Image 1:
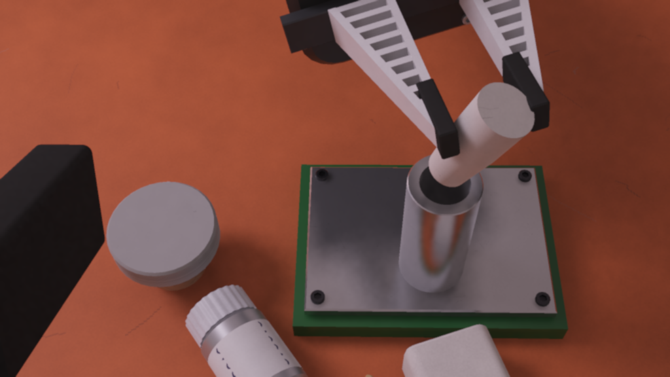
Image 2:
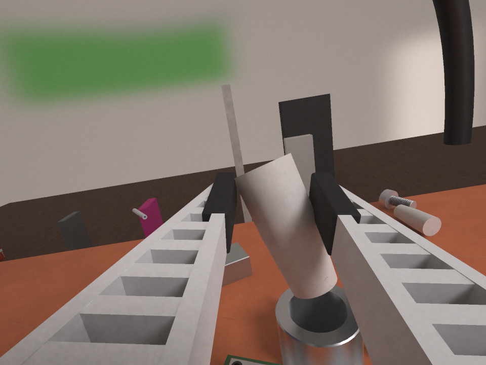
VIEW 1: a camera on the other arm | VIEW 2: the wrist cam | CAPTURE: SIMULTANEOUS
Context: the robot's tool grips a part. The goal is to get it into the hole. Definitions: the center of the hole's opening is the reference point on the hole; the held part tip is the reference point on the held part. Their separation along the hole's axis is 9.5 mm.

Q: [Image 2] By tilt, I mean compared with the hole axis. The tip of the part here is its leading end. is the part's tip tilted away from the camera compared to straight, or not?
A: no
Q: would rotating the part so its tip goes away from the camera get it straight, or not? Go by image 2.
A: yes
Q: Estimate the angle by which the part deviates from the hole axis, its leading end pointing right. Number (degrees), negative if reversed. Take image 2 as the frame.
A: +18
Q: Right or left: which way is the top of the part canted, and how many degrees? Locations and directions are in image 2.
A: Left, 18 degrees
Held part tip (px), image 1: (448, 167)
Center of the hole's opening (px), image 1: (445, 183)
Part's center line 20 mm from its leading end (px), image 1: (474, 141)
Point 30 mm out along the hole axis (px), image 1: (454, 131)
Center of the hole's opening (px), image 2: (316, 308)
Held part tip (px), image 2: (314, 284)
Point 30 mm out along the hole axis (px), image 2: (309, 226)
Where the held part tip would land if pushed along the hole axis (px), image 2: (316, 308)
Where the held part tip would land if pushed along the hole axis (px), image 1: (445, 183)
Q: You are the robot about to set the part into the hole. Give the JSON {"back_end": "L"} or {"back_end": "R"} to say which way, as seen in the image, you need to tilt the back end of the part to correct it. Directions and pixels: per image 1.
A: {"back_end": "L"}
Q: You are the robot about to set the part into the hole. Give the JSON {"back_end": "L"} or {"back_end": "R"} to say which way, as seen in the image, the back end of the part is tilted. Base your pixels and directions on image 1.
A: {"back_end": "R"}
